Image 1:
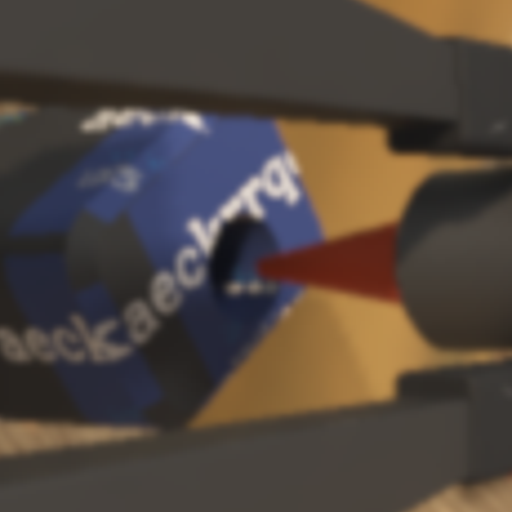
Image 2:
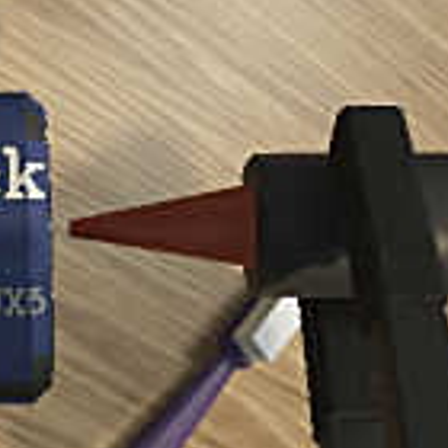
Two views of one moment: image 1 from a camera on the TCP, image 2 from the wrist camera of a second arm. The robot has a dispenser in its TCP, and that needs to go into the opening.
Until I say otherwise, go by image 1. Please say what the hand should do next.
It's lined up and straight, so guide it straight in.
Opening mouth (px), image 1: x=246, y=268
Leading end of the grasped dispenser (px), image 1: x=261, y=267
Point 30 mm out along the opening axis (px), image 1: x=455, y=260
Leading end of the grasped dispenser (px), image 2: x=68, y=228
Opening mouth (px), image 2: x=51, y=229
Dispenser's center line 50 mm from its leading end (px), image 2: x=412, y=224
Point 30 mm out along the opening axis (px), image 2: x=262, y=225
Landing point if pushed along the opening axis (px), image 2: x=51, y=229
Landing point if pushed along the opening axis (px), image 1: x=246, y=268
